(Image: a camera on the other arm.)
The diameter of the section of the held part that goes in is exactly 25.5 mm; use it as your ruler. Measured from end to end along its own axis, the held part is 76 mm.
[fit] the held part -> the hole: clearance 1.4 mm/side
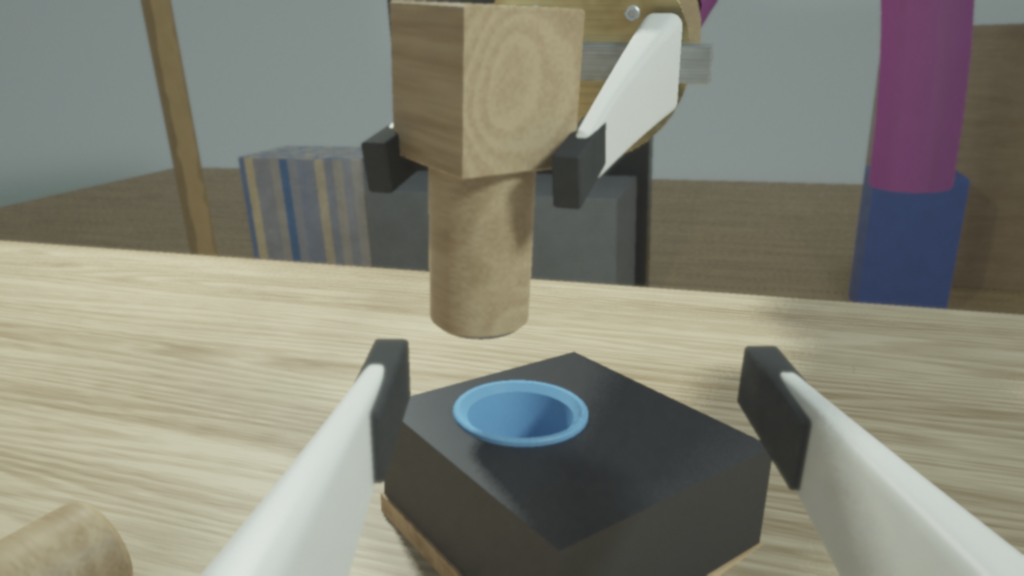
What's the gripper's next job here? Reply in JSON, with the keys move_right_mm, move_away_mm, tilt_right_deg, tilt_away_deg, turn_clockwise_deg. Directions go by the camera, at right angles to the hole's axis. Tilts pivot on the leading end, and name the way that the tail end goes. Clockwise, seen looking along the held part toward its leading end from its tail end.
{"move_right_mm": 11.3, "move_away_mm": -4.1, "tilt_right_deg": -1, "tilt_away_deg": 5, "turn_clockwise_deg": 0}
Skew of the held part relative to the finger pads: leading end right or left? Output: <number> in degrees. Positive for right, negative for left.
-2
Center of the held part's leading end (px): (479, 320)
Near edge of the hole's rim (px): (521, 433)
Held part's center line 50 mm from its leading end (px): (483, 125)
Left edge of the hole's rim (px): (467, 406)
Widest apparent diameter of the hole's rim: 107 px
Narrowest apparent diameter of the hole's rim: 48 px
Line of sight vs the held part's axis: 65 degrees
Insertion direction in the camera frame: [-0.03, 0.96, 0.29]
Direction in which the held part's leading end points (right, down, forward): [-0.04, 0.93, 0.38]
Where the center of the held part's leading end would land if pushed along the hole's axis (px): (478, 400)
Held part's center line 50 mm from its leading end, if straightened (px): (481, 122)
